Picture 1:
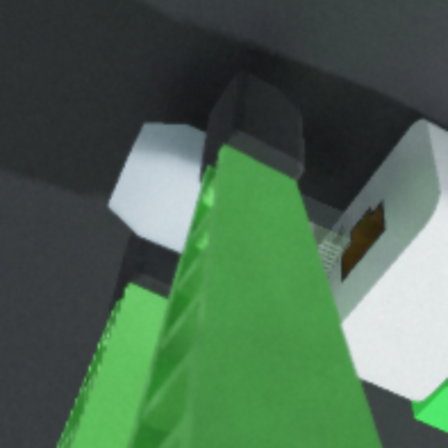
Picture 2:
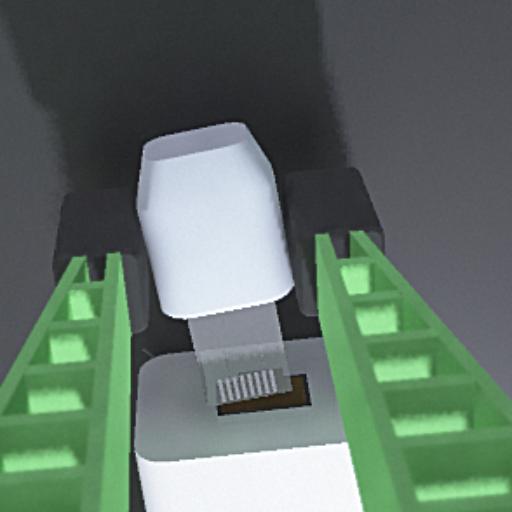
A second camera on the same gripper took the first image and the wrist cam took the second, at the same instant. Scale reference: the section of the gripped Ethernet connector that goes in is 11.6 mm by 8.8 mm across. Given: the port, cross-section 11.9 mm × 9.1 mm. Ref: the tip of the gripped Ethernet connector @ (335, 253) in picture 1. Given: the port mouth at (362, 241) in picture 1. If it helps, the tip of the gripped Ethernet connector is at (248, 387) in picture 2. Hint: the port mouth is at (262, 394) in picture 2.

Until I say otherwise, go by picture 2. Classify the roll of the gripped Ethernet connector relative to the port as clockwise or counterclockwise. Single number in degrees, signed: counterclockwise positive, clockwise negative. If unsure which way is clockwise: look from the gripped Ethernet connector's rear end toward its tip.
1.3
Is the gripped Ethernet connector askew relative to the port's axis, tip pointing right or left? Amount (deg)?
Right, 4.8°
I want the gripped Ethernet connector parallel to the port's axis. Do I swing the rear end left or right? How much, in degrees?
Right, 4.8°
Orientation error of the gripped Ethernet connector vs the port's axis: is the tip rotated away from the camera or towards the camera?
Towards
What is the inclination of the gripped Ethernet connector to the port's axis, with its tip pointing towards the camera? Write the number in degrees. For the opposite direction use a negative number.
3.3
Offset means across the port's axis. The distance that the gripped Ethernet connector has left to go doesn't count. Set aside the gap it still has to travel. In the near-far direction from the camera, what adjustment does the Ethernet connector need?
Move it farther from the camera.
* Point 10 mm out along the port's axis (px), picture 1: (309, 216)
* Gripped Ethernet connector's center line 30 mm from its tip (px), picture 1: (162, 179)
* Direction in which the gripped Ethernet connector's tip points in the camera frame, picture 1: [0.90, 0.40, 0.15]
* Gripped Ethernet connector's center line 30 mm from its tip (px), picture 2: (204, 185)
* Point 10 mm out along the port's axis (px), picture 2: (255, 334)
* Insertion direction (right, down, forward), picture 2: [0.12, 0.88, 0.47]
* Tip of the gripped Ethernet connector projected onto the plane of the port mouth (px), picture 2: (251, 411)
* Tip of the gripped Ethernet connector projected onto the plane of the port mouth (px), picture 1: (357, 263)
